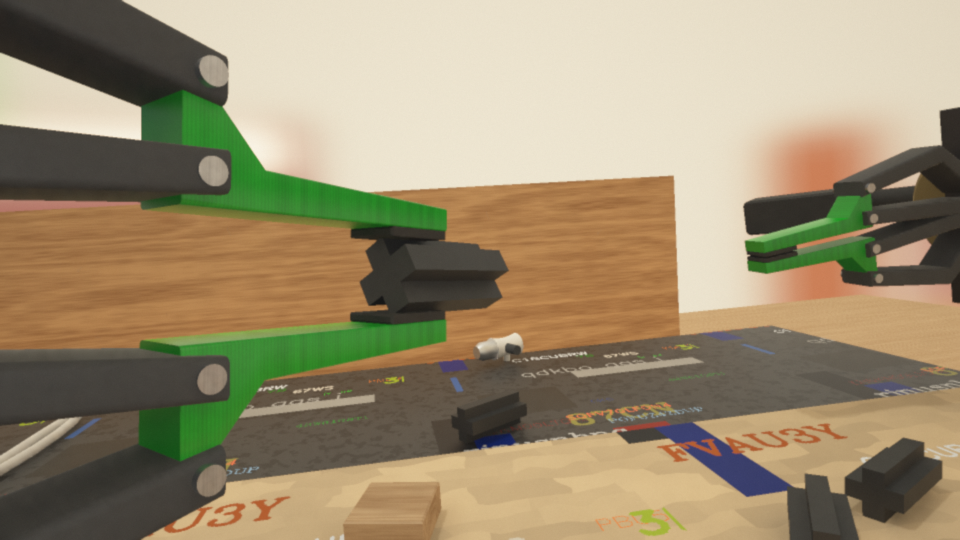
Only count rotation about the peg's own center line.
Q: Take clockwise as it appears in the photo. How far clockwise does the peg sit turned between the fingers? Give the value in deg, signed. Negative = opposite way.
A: -30
